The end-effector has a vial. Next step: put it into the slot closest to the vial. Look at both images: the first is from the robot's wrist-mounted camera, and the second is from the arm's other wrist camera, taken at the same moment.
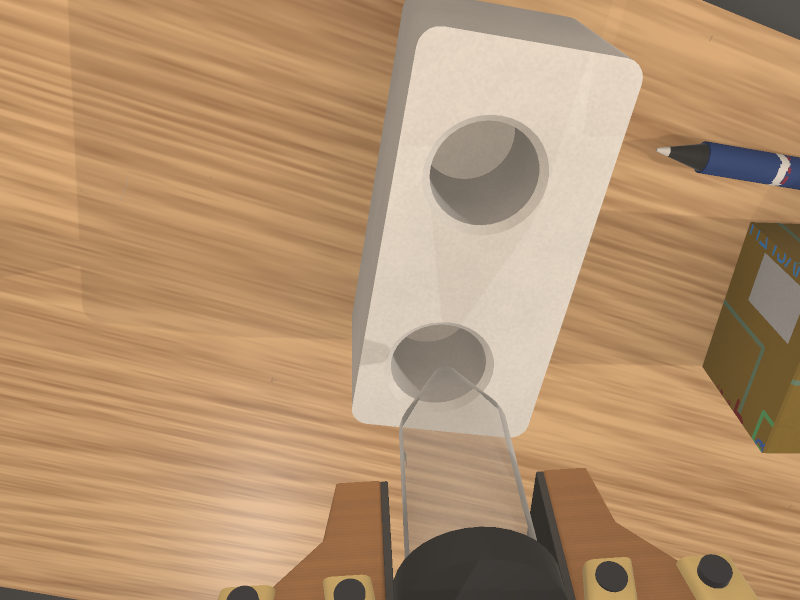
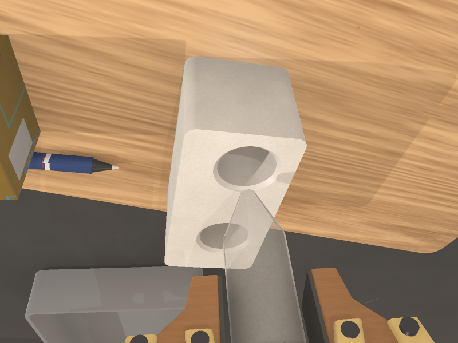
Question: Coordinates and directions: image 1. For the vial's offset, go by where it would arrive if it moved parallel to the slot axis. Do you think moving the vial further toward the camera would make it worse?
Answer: Yes
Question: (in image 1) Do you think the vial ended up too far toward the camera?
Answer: Yes
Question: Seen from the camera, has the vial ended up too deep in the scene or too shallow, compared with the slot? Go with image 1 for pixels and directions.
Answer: Too shallow
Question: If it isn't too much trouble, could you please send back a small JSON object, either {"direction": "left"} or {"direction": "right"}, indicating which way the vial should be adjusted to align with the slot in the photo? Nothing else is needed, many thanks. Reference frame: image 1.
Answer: {"direction": "left"}
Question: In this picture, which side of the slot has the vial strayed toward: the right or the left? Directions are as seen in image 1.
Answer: It has strayed toward the right.
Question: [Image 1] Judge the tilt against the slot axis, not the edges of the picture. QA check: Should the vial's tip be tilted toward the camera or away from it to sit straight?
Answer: The tip should be tilted 3° toward the camera.
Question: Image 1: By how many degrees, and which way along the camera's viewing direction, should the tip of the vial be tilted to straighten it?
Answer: 3° toward the camera
